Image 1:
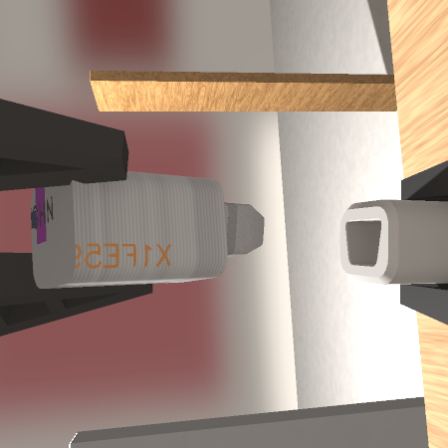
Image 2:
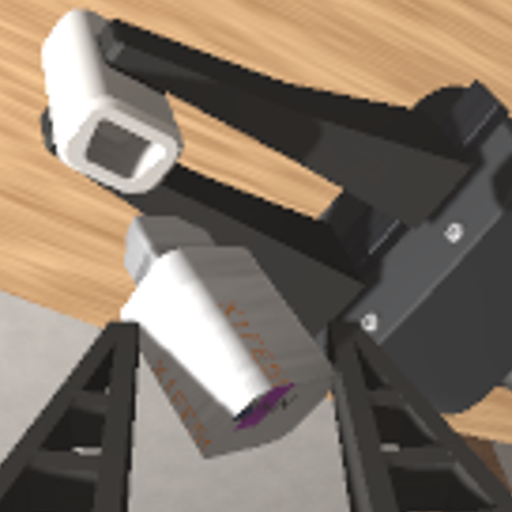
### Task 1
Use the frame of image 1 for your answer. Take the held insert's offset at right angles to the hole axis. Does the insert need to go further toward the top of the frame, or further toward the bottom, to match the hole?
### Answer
Further toward the bottom
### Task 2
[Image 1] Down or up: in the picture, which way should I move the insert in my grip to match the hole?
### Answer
down
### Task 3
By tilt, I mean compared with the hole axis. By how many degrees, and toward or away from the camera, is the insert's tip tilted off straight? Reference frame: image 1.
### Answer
20.1 degrees, away from the camera.
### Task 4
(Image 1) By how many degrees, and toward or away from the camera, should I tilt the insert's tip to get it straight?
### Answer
20.1 degrees, toward the camera.
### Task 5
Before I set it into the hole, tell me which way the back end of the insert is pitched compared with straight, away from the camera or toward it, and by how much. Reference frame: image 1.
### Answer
Toward the camera by 20.1°
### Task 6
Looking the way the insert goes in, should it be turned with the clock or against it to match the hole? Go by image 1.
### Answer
With it
